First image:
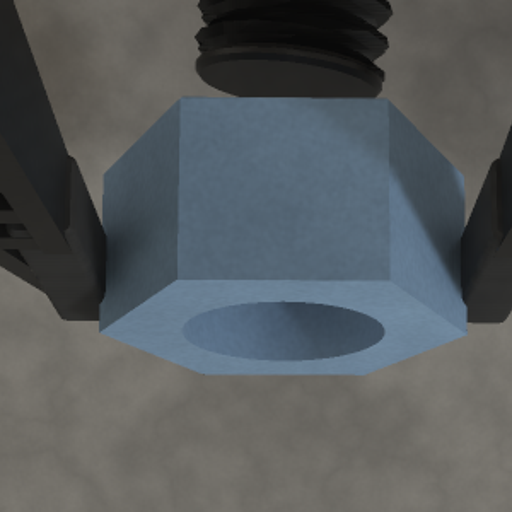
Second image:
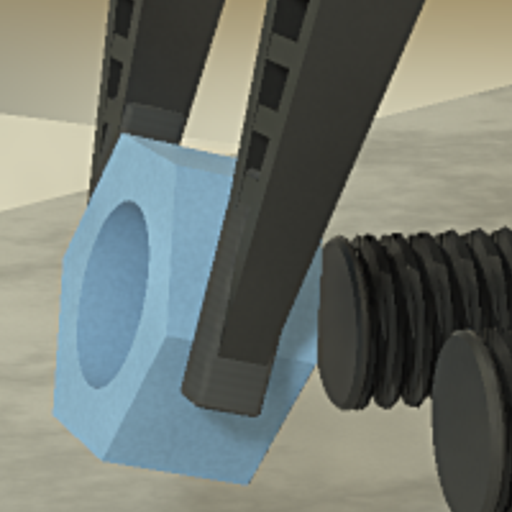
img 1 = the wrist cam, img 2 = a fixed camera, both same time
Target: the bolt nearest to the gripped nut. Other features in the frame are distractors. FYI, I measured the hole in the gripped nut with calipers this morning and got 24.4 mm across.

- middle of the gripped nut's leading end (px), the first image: [284, 173]
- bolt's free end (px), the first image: [288, 85]
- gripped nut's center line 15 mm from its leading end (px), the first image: [283, 290]
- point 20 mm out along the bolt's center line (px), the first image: [271, 250]
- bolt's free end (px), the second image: [333, 323]
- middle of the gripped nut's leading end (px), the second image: [257, 322]
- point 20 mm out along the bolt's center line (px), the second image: [185, 331]
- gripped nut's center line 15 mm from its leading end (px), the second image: [151, 302]
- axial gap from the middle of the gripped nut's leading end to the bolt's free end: 11 mm
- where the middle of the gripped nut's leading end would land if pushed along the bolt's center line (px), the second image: [335, 318]
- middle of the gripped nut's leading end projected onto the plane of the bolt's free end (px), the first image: [293, 84]
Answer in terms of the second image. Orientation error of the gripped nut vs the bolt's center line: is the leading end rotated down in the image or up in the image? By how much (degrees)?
13 degrees down
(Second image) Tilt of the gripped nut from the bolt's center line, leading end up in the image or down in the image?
down
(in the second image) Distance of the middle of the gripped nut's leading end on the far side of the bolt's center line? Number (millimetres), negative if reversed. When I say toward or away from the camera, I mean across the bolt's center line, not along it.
-1
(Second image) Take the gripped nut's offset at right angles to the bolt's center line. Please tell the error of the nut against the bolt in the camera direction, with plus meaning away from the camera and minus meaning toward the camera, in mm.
-1 mm
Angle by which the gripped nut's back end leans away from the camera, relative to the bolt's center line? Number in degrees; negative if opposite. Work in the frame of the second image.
-9
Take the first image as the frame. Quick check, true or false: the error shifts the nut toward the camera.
True
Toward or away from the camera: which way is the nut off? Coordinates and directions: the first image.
Toward the camera
